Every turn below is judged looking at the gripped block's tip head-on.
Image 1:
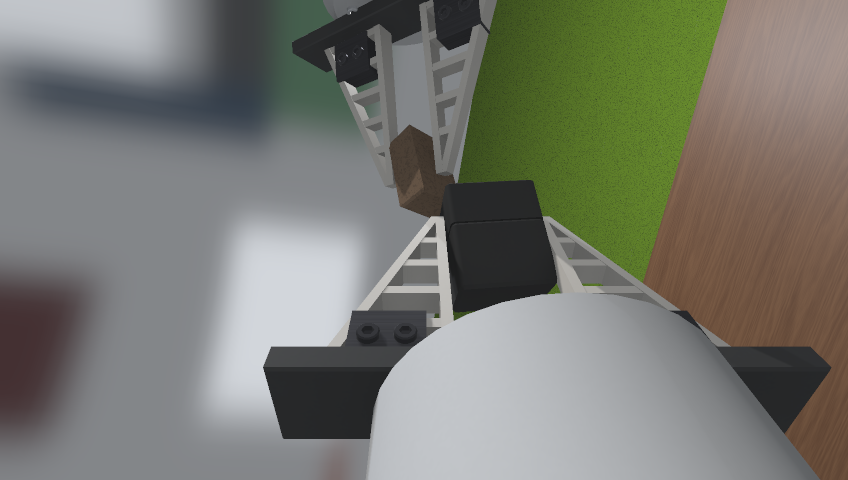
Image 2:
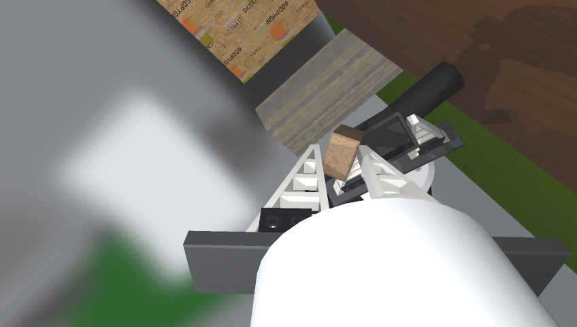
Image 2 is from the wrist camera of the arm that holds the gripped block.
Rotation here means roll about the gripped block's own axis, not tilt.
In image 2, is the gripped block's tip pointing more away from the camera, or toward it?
Away
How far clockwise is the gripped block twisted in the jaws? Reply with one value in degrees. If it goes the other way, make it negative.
-16
